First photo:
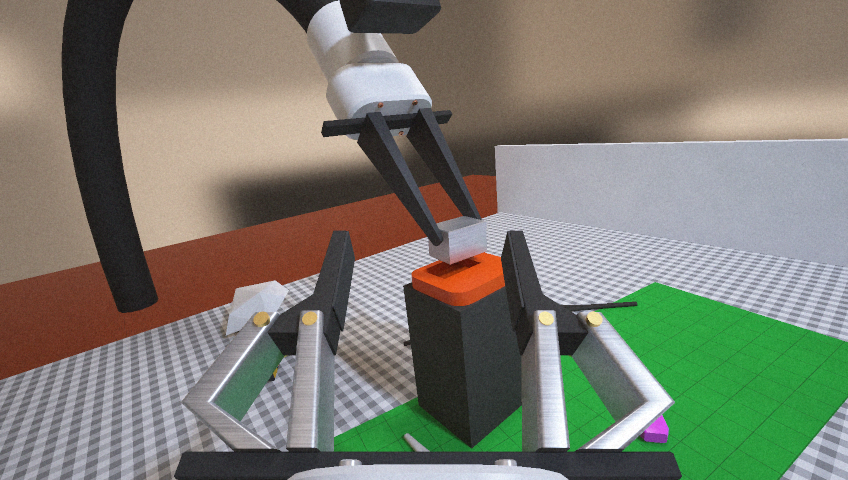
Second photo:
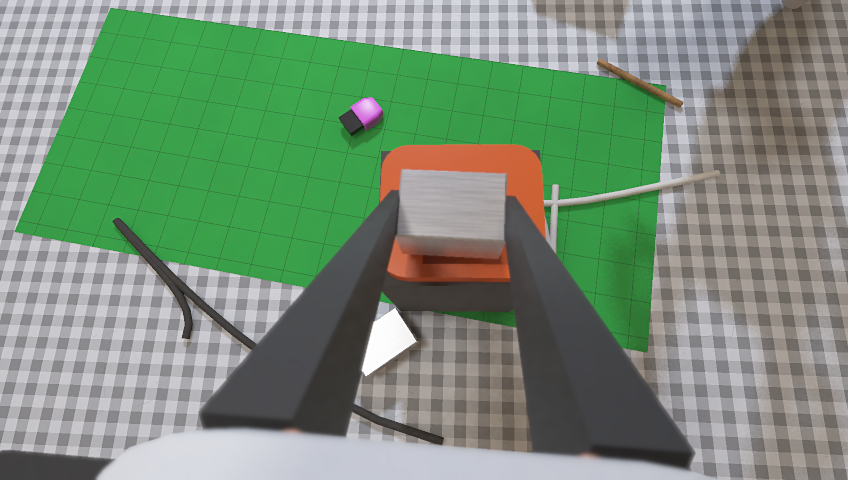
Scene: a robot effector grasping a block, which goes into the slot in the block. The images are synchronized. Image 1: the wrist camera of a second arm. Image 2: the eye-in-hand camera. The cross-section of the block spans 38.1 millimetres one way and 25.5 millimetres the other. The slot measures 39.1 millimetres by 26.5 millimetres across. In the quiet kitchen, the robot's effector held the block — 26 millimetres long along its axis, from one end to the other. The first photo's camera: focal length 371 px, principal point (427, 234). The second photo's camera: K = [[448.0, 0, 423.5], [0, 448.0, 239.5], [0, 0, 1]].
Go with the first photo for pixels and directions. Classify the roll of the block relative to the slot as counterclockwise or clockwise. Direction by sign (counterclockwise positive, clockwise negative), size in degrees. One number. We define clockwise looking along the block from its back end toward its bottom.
-3
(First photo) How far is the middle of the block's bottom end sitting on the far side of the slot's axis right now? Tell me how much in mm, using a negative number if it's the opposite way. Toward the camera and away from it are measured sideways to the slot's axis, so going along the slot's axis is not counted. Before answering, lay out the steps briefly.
The first photo: bottom at (458, 254), slot at (451, 266)
The second photo: bottom at (451, 226), slot at (469, 233)
Let g be the gap along the axis, d the offset away from the first photo's camera, and s the offset to the right in the first photo
s ≈ 6.0 mm
In the first photo it looks 9.3 mm out along the axis: 0.93 g + 0.38 d = 9.3
In the second photo it looks 1.3 mm out along the axis: 0.27 g - 0.83 d + 0.48 s = 1.3
Solving: g = 8.1 mm, d = 4.6 mm
Final answer: 4.6
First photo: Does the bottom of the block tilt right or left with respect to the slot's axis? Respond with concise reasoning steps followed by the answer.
Bottom at (458, 254)
20 mm back along its center line: (457, 230)
If it were straight, that would be at (456, 230)
The difference has a component of 0.8 px right
At about 1.29 px/mm, that's 0.8 / 1.29 = 0.6 mm
Its back end leans asin(0.6 / 20) = 2° that way, so its bottom points left
Final answer: Left
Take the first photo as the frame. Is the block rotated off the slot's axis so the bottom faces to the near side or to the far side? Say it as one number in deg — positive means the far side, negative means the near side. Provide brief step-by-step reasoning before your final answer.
If it were straight, the block would be seen about 70° from end-on
It's seen about 69° from end-on
Its back end leans 70 - 69 = 1° to the near side, so its bottom points to the far side
Final answer: 1
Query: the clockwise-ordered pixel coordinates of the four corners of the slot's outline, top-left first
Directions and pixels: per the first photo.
(421, 270), (457, 255), (481, 262), (444, 279)
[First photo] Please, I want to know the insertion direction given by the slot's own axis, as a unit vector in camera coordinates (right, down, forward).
[0.10, 0.95, 0.29]
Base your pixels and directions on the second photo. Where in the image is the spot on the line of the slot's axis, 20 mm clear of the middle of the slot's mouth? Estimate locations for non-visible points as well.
(472, 219)
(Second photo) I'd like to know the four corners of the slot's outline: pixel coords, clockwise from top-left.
(423, 203), (514, 203), (517, 264), (422, 263)
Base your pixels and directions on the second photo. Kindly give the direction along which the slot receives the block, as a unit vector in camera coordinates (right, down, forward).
[0.04, 0.25, 0.97]
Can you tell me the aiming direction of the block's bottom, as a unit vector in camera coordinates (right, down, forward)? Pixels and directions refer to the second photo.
[0.06, 0.28, 0.96]
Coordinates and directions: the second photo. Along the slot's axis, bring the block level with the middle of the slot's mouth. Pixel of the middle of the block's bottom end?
(451, 231)
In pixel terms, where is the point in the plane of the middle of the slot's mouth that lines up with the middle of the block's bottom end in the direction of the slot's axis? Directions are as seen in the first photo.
(459, 263)
